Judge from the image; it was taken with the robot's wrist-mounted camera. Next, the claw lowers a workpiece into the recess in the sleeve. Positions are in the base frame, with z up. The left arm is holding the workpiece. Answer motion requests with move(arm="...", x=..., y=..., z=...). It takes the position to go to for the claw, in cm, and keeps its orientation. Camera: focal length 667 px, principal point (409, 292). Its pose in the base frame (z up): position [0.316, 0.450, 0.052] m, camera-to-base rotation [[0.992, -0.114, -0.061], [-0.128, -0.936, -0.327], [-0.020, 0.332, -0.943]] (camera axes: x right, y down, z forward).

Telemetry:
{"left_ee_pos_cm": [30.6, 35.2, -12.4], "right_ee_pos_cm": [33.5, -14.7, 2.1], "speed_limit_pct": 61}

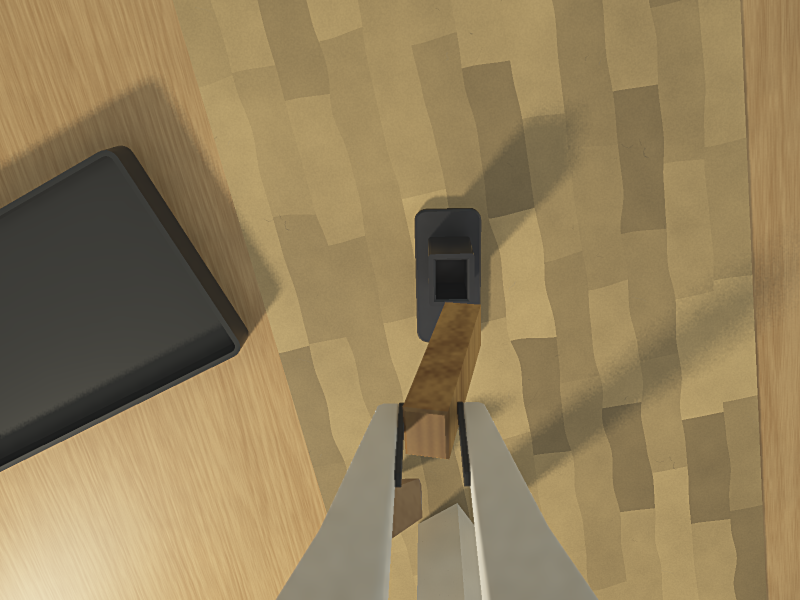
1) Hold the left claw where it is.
move(arm="left", x=30.6, y=35.2, z=-12.4)

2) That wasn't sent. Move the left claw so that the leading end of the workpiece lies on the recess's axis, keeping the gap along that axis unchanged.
move(arm="left", x=30.4, y=35.4, z=-12.4)
